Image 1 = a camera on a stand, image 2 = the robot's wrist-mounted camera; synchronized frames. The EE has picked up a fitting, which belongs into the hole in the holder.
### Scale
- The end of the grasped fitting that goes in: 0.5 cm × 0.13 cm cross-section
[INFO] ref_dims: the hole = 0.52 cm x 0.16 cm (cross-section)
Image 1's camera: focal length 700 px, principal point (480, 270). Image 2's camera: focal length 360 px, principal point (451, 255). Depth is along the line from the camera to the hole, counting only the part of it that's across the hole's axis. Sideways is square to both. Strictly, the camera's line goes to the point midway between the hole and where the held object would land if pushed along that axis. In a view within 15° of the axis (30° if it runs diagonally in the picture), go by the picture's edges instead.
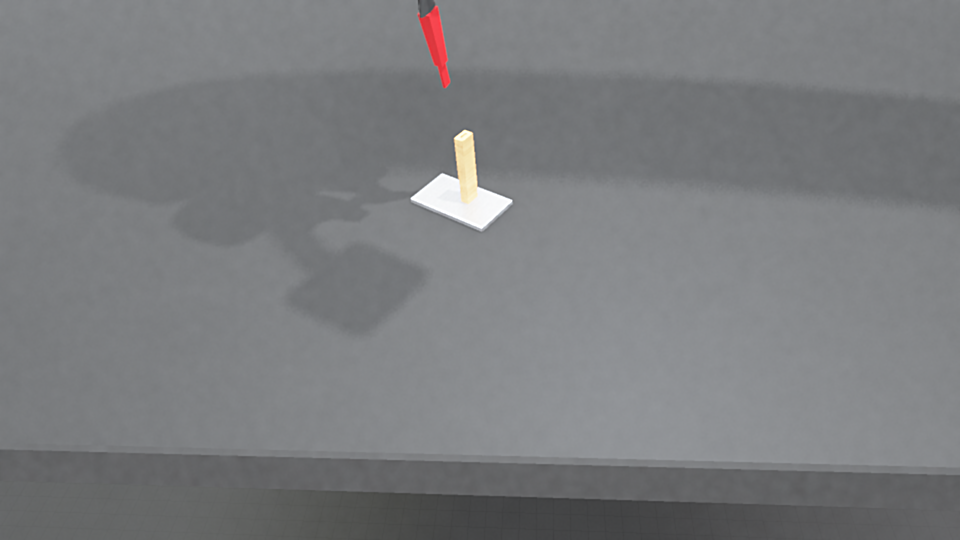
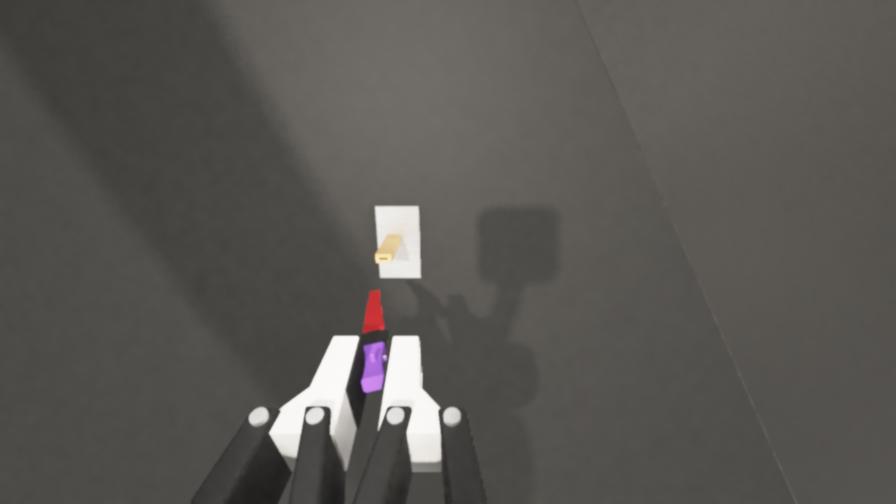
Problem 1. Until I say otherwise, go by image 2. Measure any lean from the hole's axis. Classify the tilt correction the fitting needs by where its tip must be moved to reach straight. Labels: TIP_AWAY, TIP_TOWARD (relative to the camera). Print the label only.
TIP_TOWARD
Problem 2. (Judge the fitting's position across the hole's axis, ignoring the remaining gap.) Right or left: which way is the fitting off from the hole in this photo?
It's off to the right.
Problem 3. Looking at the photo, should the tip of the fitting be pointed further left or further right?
It should be pointed further right.
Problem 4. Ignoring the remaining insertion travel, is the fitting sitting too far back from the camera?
Yes.
